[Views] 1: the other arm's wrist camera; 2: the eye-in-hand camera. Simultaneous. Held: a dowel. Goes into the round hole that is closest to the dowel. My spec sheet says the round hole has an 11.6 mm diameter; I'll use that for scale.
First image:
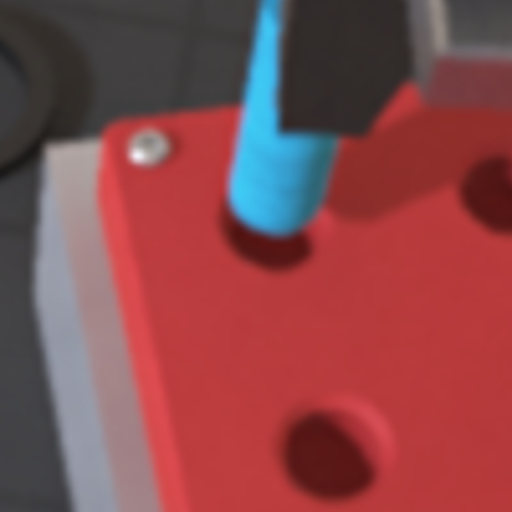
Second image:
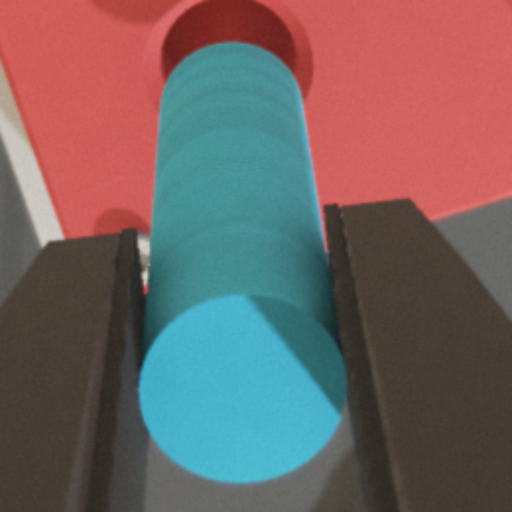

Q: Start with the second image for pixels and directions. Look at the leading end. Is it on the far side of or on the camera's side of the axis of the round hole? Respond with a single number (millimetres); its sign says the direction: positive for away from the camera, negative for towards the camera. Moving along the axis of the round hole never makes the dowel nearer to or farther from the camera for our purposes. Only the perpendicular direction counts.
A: 0.9
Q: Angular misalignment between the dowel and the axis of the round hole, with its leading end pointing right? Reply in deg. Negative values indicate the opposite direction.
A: 0
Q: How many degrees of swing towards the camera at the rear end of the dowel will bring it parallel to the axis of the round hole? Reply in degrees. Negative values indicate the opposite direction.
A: 1
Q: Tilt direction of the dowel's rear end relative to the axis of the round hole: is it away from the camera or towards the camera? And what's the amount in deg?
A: 1° away
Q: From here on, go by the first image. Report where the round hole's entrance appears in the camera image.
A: (275, 222)
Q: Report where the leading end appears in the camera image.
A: (276, 192)
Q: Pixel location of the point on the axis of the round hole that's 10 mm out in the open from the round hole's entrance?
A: (287, 179)
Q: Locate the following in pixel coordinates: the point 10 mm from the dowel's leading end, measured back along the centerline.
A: (287, 146)
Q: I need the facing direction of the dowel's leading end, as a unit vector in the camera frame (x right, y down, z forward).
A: [0.04, 0.63, 0.78]
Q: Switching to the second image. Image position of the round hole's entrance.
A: (228, 67)
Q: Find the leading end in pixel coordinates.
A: (231, 110)
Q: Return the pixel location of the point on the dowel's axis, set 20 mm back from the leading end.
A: (236, 235)
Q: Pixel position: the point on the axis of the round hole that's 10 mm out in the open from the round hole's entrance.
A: (230, 114)
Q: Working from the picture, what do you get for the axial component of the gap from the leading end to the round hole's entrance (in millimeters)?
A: 7.0
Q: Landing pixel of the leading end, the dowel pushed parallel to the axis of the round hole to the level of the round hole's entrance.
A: (229, 77)
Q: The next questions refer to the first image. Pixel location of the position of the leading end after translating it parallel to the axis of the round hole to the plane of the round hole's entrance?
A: (268, 222)
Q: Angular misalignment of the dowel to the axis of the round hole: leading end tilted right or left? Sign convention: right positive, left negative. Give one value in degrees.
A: 1
